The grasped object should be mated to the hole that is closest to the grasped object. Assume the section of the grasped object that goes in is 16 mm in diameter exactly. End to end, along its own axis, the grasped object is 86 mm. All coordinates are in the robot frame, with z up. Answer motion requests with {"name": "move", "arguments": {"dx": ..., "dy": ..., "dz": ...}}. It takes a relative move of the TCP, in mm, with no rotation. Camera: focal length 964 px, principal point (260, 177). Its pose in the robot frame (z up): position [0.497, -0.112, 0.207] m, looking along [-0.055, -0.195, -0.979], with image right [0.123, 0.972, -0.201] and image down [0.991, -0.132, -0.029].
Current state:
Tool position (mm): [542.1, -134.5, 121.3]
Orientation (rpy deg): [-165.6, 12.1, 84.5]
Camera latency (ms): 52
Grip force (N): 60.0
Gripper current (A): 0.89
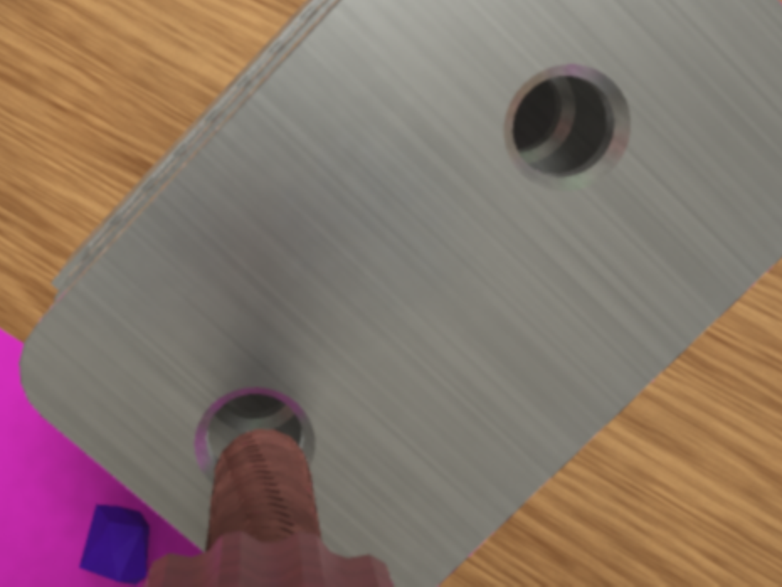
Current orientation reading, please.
[-165.6, 12.1, 84.5]
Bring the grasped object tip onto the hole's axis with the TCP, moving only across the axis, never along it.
{"name": "move", "arguments": {"dx": 0.0, "dy": -1.2, "dz": 0.2}}
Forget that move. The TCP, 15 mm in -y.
{"name": "move", "arguments": {"dx": 0.0, "dy": -15.0, "dz": 0.0}}
